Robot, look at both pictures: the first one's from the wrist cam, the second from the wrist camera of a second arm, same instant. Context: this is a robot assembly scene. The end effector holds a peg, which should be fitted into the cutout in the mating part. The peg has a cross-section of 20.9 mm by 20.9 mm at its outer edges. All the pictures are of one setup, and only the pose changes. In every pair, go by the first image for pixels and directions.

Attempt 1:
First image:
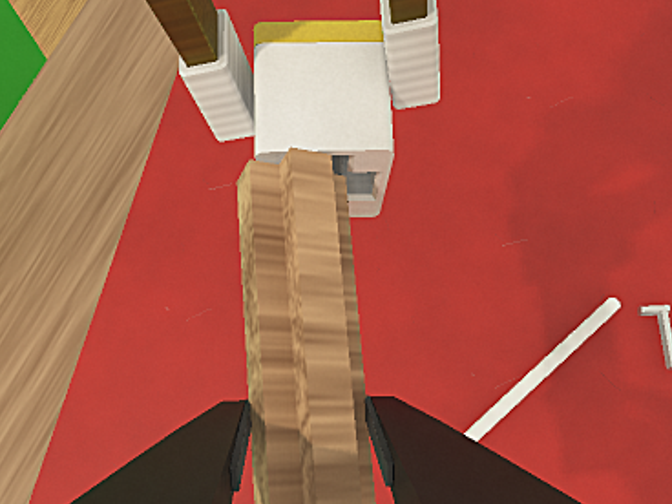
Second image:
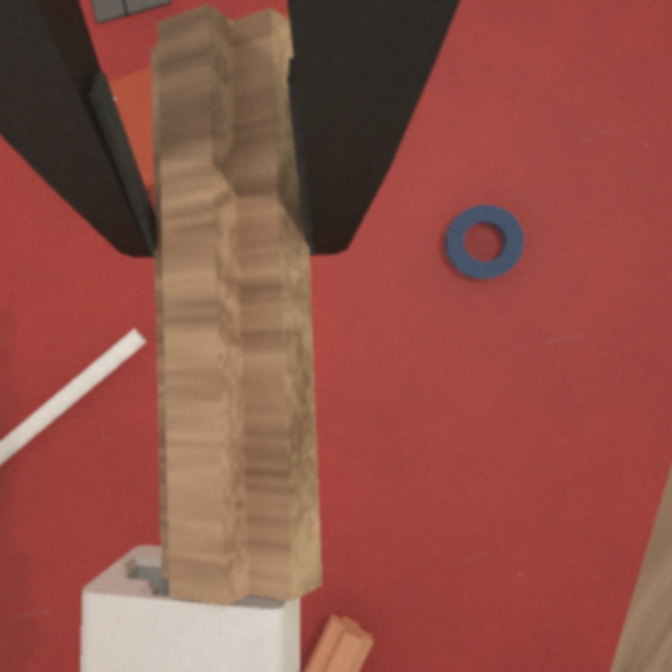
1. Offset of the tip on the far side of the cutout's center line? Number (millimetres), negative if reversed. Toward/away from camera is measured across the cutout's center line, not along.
-5.0
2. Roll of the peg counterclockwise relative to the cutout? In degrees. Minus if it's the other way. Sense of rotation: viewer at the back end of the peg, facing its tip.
-22.6
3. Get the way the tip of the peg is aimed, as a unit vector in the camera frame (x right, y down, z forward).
[-0.07, -0.98, 0.19]

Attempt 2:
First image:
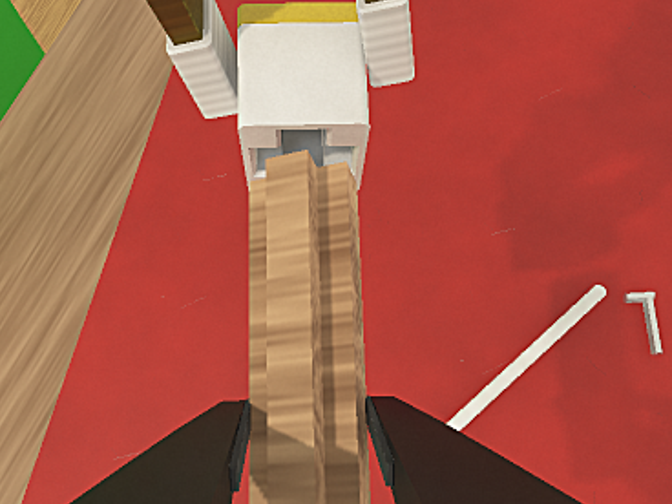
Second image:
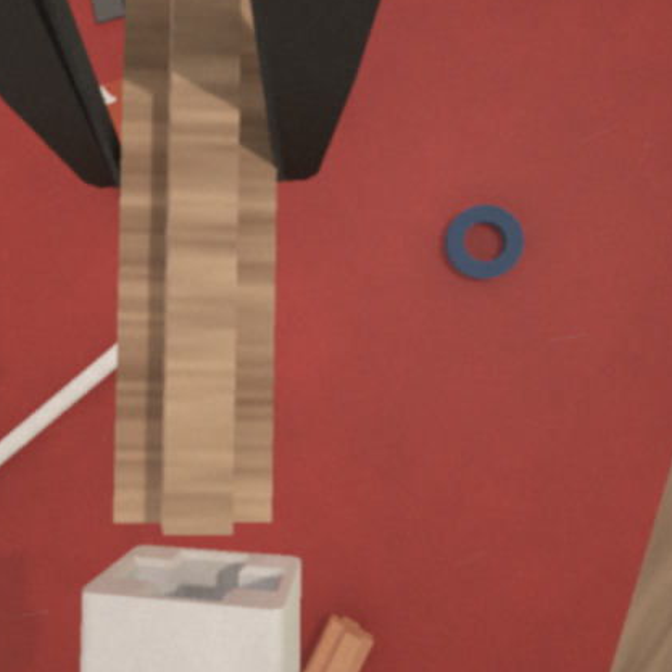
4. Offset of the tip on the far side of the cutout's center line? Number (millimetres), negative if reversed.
-8.6
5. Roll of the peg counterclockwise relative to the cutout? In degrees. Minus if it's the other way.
18.7
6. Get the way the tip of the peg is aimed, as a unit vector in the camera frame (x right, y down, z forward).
[-0.02, -0.97, 0.23]

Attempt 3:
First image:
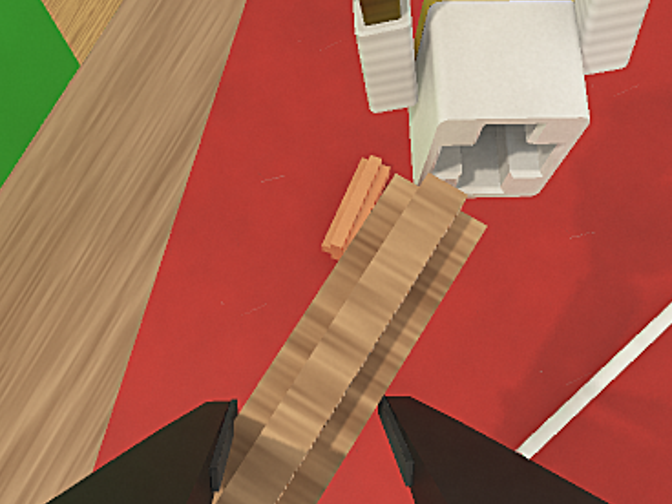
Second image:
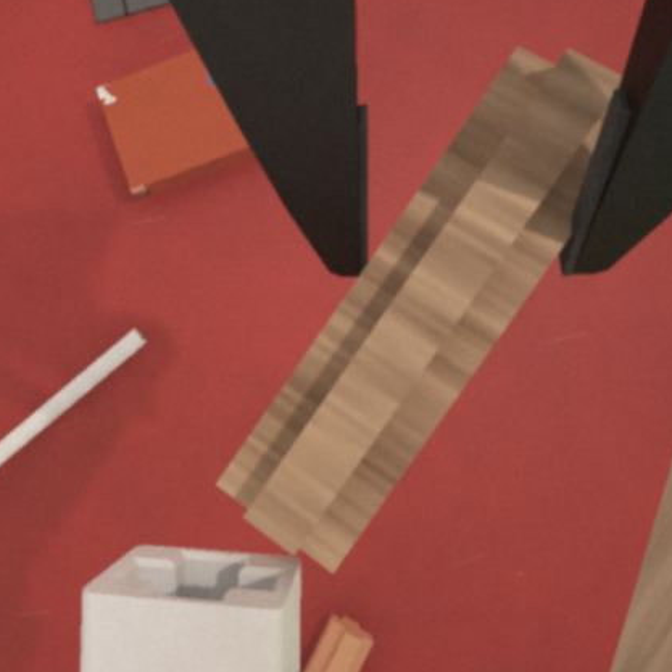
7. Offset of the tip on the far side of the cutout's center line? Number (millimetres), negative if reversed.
2.5
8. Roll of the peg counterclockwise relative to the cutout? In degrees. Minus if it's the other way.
0.0
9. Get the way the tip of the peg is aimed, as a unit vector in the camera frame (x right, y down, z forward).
[0.53, -0.83, 0.15]

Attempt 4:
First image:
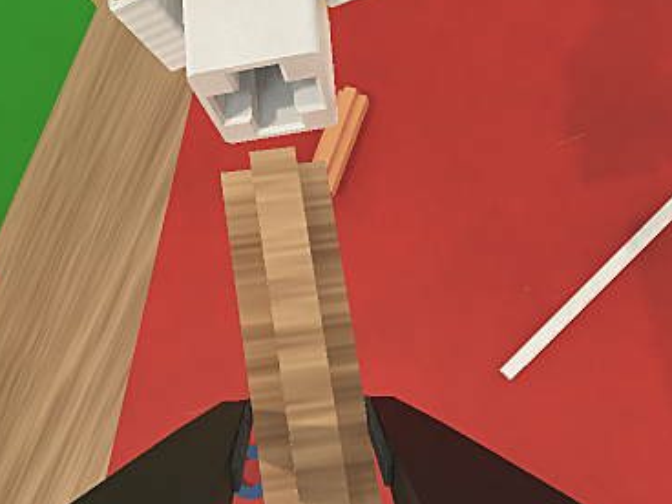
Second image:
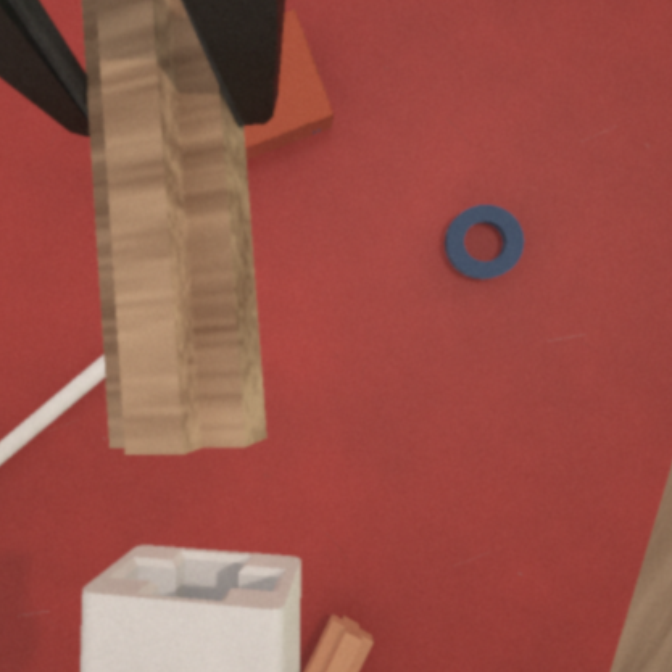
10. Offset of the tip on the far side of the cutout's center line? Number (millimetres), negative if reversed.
-4.9
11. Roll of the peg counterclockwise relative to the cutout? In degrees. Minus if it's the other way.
-12.0
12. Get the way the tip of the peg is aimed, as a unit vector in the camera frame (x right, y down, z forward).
[-0.15, -0.98, 0.16]

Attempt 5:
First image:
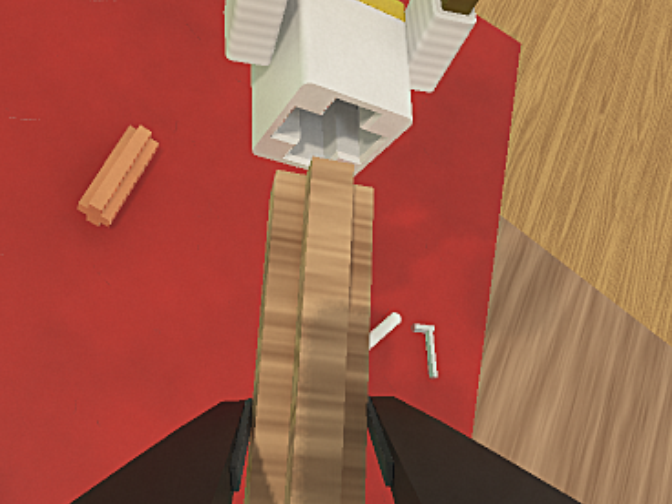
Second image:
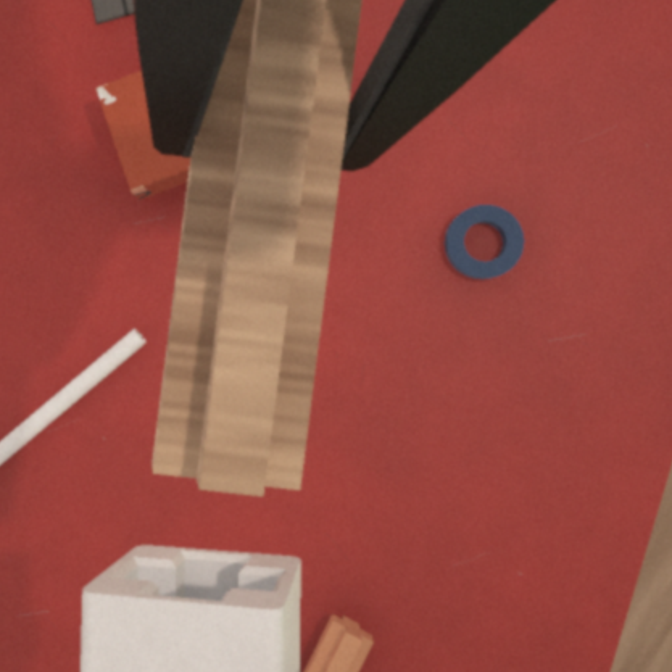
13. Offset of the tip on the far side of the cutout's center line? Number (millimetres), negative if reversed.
-3.1
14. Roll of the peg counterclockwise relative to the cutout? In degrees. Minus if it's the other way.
16.6
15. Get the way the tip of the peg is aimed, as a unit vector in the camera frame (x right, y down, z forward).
[0.05, -0.96, 0.29]
